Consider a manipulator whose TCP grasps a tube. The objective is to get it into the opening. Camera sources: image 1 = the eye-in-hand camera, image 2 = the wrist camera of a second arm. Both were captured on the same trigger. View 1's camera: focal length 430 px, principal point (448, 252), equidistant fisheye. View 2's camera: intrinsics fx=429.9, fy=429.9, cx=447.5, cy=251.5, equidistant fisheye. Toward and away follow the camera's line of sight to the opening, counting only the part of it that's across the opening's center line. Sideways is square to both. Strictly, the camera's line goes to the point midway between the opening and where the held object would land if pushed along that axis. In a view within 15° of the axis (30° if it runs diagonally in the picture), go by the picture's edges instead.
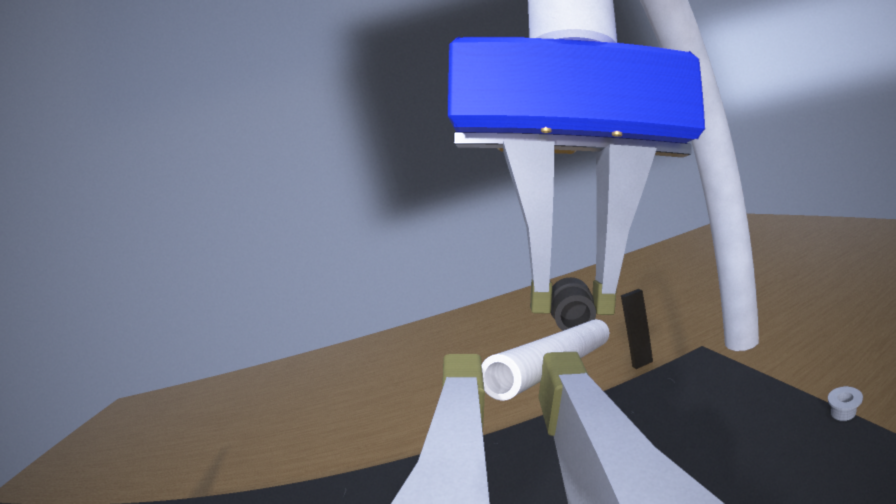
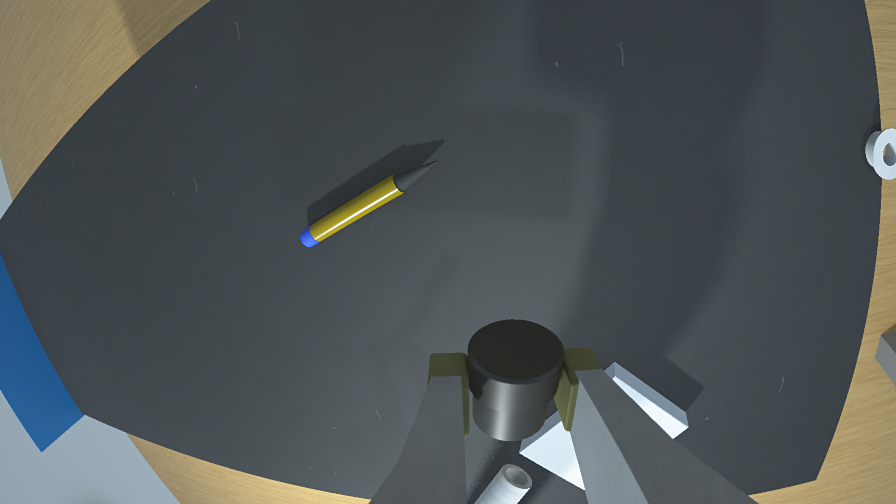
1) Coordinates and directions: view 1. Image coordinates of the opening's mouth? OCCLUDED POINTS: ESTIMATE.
(575, 315)
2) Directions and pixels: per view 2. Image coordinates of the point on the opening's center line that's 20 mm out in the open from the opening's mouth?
(504, 452)
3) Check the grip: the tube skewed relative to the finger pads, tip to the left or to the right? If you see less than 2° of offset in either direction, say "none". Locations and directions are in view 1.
Right
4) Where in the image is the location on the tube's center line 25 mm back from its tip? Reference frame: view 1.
(578, 341)
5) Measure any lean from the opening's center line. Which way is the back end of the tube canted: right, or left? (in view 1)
It's canted left.
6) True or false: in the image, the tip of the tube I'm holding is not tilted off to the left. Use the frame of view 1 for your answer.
True
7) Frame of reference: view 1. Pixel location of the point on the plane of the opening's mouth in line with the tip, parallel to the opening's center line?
(585, 307)
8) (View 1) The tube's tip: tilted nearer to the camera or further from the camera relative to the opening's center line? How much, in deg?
Further, 27°
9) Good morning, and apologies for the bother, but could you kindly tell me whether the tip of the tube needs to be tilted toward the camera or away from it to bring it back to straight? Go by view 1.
Toward
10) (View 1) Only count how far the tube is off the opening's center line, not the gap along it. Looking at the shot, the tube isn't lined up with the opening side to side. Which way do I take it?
Left
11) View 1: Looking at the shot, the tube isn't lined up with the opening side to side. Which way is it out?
Right
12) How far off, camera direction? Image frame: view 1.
1.6 mm too close to the camera.
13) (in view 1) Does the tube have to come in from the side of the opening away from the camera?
No
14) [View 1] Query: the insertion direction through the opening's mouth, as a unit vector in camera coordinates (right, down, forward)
[0.13, -0.25, 0.96]
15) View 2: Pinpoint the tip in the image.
(517, 476)
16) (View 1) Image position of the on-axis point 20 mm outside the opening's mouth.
(582, 332)
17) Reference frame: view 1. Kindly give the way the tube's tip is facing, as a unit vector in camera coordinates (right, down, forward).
[0.57, 0.04, 0.82]
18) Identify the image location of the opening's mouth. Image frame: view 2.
(509, 411)
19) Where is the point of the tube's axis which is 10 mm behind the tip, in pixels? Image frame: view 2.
(501, 496)
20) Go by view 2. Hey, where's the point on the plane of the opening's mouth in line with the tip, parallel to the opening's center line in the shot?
(526, 421)
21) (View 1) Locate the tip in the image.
(596, 333)
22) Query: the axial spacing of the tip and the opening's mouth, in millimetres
28.6 mm
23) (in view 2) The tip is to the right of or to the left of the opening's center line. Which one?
Right
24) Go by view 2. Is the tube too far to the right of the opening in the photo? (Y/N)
Y
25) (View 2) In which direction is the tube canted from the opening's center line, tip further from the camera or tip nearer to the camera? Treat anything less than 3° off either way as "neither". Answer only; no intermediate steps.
Further
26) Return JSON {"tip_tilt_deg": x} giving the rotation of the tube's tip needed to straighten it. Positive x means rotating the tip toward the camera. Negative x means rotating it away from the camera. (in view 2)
{"tip_tilt_deg": 22}
